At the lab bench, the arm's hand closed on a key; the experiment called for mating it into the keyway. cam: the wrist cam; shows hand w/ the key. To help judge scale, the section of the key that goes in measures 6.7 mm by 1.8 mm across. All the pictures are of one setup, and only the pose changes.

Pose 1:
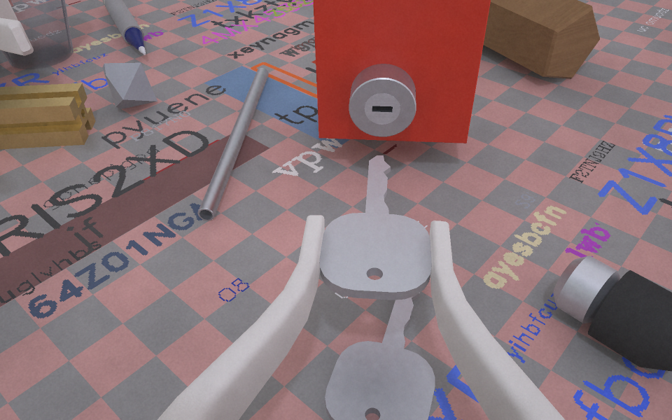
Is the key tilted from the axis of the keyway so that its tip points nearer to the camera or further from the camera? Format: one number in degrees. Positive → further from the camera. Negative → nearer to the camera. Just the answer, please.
0

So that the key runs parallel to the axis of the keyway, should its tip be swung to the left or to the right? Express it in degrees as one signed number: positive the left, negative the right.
0

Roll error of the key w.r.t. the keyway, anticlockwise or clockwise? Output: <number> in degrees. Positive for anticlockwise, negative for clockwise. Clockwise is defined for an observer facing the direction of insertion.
0

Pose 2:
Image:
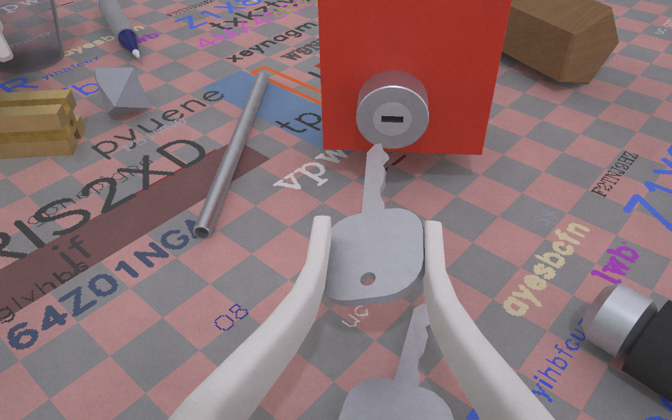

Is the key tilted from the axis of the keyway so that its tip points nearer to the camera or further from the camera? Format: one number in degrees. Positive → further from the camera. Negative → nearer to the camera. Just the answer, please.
-8

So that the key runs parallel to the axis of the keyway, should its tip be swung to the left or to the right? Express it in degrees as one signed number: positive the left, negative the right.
1

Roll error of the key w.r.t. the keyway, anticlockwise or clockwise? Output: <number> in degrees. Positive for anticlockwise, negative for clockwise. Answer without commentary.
19

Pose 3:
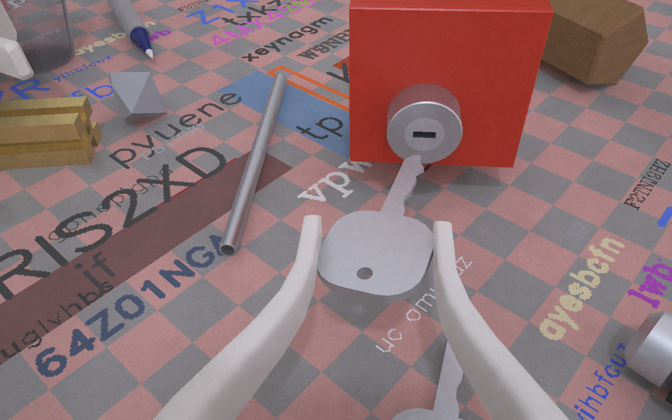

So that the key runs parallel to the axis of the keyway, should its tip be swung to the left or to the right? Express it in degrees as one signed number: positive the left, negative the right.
16

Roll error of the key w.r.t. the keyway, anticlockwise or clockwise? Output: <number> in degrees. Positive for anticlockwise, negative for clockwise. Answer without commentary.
5

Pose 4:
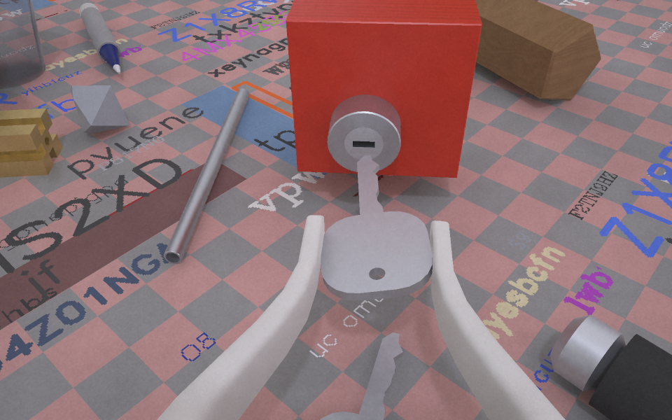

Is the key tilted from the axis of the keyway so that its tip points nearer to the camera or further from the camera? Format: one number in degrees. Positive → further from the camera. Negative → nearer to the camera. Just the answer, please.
0

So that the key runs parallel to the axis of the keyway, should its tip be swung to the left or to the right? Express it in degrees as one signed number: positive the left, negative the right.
-5

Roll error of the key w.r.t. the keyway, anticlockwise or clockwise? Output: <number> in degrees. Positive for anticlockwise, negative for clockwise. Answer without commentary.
8

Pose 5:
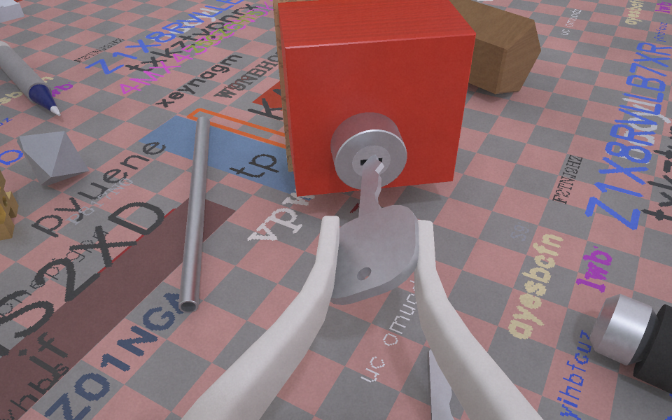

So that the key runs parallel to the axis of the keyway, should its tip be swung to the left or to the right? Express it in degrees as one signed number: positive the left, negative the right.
12

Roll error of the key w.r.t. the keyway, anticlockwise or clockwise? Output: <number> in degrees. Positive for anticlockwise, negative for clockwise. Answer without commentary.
31

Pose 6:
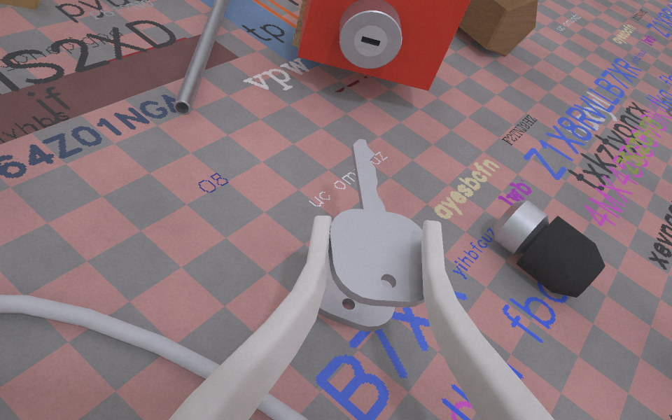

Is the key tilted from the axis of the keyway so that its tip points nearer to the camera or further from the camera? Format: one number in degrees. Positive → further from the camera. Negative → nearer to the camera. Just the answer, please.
-7

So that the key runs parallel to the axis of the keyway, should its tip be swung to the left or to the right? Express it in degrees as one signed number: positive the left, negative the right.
-6

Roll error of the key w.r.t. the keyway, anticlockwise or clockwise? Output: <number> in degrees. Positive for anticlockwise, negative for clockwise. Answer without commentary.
-1

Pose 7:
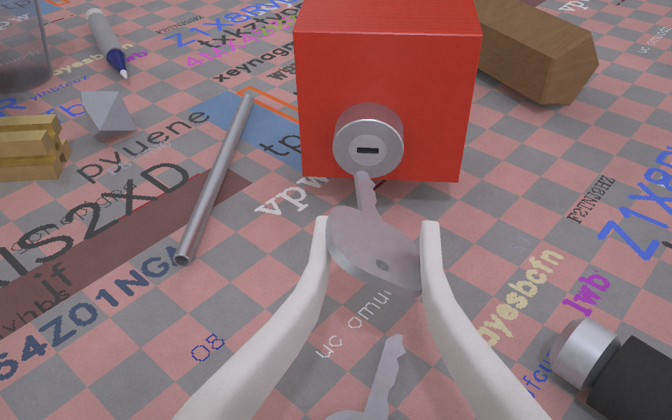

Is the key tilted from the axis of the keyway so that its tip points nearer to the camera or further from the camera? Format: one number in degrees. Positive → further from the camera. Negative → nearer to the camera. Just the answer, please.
10

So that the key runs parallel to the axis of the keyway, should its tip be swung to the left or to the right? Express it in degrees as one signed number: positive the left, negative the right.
-6

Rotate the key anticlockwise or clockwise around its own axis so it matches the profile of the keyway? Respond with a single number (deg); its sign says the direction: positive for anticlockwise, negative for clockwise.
30

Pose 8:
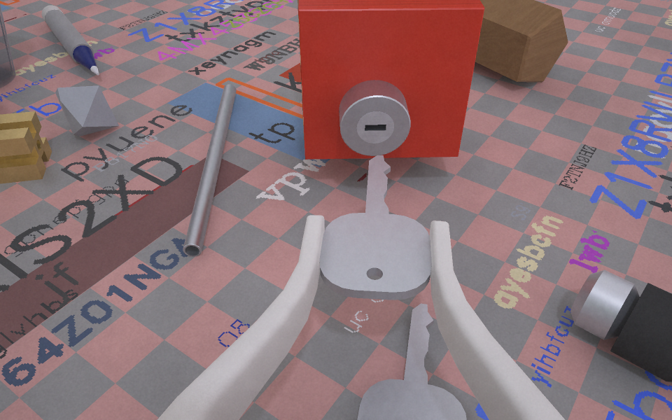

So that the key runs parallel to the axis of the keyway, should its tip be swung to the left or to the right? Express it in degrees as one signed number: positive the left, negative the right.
7

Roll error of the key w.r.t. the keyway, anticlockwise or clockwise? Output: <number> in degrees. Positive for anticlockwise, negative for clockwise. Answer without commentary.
1
